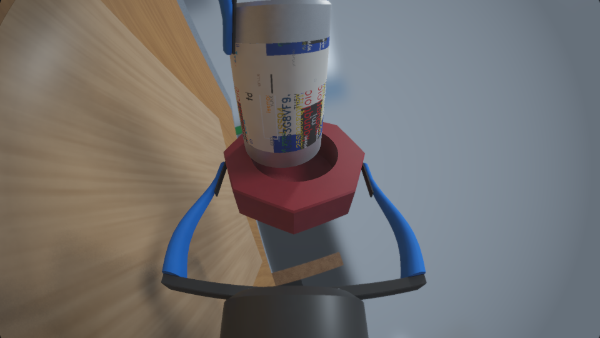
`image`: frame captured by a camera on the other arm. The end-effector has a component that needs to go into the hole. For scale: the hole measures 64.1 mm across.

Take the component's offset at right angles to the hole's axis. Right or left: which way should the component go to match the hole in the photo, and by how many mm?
Right, 8.5 mm
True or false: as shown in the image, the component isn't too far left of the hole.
False
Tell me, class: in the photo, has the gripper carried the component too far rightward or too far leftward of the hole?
It has carried it too far leftward.
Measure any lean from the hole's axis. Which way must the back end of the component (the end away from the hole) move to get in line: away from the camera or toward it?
Away from the camera
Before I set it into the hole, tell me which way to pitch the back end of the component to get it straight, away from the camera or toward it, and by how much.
Away from the camera by 2°
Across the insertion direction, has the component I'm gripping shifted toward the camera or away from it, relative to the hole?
It has shifted away from the camera.
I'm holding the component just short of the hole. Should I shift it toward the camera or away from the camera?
I should shift it toward the camera.
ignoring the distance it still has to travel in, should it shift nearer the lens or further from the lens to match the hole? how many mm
nearer the lens, 5.8 mm
